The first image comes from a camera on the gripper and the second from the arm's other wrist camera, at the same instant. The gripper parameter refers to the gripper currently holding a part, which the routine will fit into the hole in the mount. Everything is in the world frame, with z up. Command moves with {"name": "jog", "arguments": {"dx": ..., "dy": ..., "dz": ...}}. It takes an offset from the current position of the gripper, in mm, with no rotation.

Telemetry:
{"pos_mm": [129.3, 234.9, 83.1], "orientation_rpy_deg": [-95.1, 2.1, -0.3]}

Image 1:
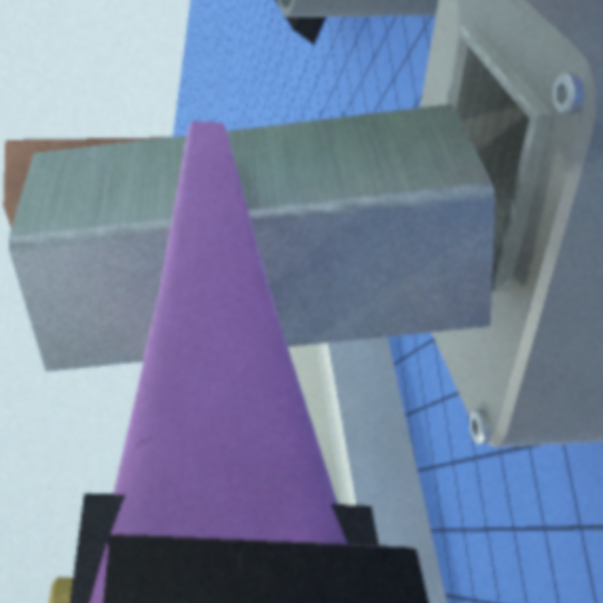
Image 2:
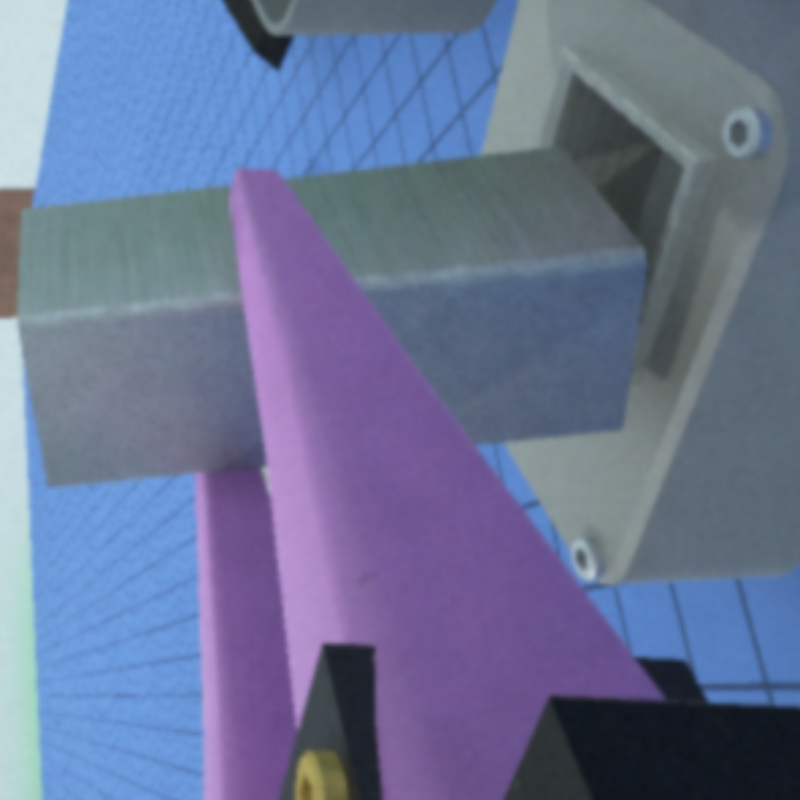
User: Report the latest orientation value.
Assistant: [-95.1, 2.1, -0.3]
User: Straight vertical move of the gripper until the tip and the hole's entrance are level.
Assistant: {"name": "jog", "arguments": {"dx": 0.0, "dy": 0.0, "dz": -4.0}}
